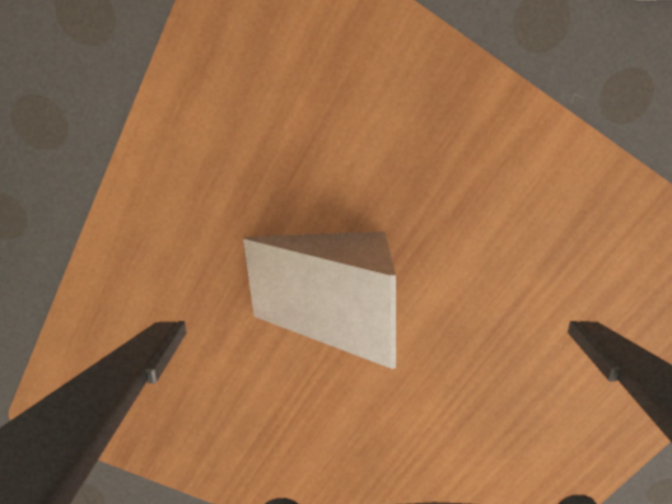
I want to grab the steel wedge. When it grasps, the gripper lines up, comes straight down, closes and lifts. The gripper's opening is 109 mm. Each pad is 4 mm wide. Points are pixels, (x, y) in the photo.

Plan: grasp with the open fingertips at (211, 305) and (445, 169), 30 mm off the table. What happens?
The fingers miss it, and close on air.
